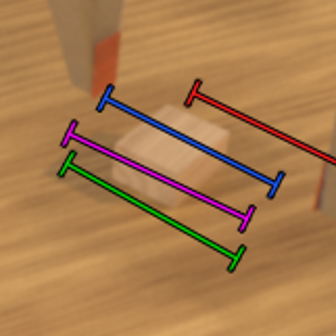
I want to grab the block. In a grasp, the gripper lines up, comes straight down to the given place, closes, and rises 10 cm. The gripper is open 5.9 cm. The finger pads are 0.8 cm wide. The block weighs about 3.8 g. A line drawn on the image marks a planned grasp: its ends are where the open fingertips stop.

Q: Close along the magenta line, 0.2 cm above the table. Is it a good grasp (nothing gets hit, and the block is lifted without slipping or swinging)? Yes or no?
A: Yes
